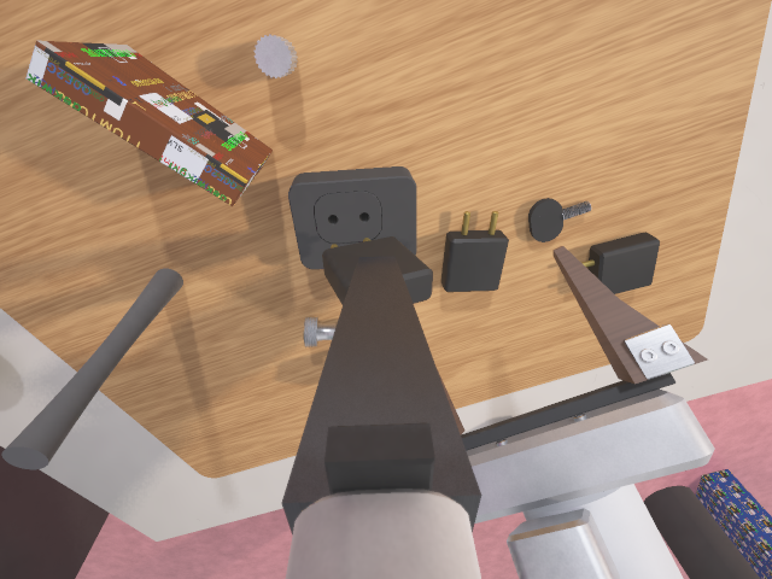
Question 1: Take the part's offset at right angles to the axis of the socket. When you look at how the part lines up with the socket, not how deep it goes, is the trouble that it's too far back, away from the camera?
Yes
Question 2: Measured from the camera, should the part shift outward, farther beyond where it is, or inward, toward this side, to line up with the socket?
Inward
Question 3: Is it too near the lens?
No
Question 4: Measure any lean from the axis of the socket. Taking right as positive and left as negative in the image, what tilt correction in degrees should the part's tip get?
19°
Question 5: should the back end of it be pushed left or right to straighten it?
left
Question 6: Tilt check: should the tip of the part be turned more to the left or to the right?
right
